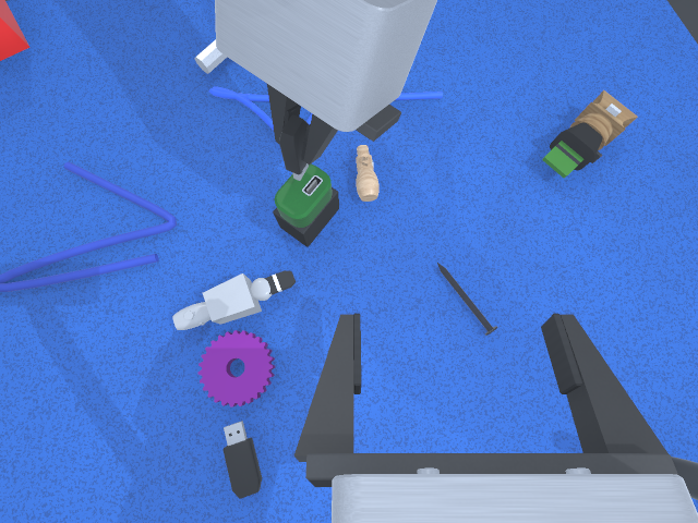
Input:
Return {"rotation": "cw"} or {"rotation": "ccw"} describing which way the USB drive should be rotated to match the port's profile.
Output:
{"rotation": "cw"}
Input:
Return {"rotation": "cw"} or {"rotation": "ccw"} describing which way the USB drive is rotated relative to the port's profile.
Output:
{"rotation": "ccw"}
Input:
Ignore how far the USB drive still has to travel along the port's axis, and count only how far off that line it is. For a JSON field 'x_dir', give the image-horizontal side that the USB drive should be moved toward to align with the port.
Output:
right
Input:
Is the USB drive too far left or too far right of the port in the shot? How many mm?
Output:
Left, 5.2 mm
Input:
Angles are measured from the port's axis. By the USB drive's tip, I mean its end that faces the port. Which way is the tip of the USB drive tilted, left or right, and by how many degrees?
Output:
Left, 2 degrees
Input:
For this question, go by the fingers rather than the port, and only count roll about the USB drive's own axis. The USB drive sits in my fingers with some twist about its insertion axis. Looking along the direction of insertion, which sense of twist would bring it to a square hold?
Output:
Clockwise
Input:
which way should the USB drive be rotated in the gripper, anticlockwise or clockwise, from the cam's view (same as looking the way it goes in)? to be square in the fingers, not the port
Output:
clockwise
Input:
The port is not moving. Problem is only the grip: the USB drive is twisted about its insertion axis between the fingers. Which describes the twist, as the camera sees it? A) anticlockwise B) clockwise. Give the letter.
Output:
A
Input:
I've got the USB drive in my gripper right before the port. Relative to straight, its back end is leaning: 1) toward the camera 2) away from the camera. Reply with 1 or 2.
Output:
2
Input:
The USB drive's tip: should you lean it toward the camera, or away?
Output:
away
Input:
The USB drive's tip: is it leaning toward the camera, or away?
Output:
toward
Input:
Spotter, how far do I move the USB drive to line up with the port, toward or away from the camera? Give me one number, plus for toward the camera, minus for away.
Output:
+5.9 mm
